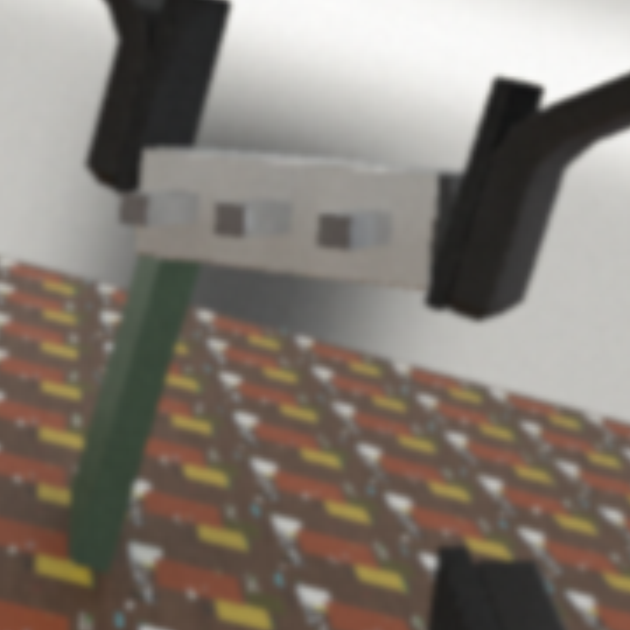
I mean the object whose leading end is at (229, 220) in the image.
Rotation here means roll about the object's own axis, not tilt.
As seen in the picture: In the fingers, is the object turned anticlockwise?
yes
